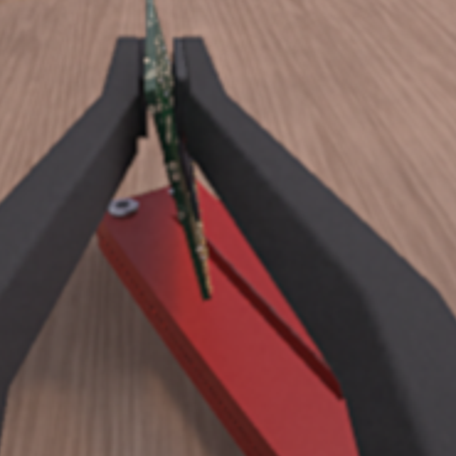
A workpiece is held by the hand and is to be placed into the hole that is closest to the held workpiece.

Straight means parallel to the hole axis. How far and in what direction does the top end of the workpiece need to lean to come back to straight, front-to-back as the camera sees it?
4° toward the camera

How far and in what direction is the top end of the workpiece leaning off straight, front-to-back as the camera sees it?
4° away from the camera

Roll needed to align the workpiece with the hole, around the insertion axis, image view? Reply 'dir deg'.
ccw 23

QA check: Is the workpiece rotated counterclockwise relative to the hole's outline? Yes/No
No

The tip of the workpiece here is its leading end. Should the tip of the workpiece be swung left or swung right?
It should be swung left.

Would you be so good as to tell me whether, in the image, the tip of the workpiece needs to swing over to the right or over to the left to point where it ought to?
It needs to swing 10° over to the left.

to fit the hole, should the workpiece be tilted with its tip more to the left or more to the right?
left

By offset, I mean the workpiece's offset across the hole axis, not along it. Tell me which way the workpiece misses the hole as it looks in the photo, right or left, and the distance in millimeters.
Left, 10 millimeters

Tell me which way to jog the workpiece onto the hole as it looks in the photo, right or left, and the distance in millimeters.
Right, 10 millimeters

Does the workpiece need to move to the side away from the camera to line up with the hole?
No
